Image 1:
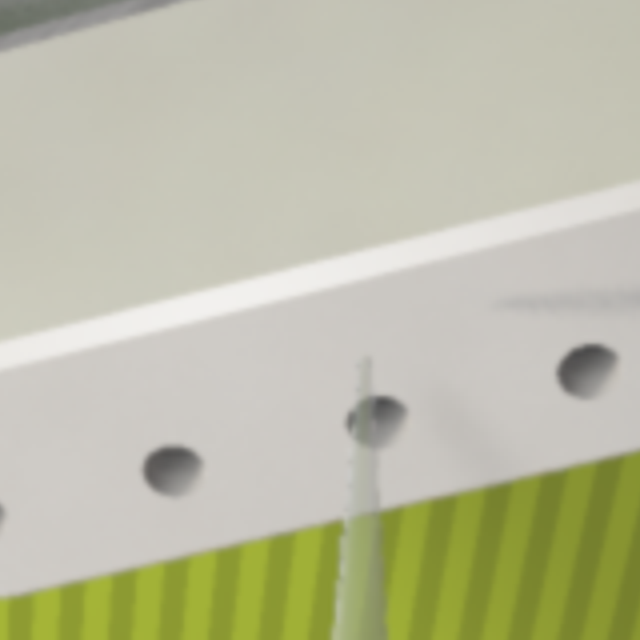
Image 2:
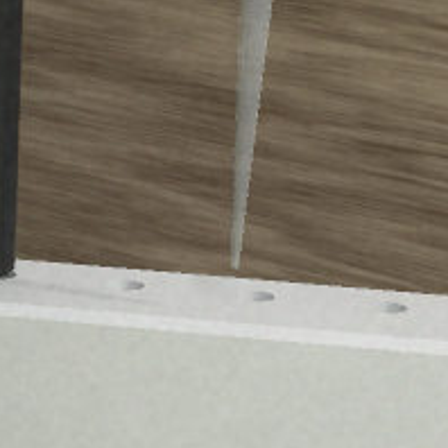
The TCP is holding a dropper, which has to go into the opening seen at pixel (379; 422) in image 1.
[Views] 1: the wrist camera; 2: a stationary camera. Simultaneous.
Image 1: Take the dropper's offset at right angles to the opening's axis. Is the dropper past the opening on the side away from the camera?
No
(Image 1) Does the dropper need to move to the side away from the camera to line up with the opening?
Yes
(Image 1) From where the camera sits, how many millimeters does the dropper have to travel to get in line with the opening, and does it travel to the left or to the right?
1 mm, to the right
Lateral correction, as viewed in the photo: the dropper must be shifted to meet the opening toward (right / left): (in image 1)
Right
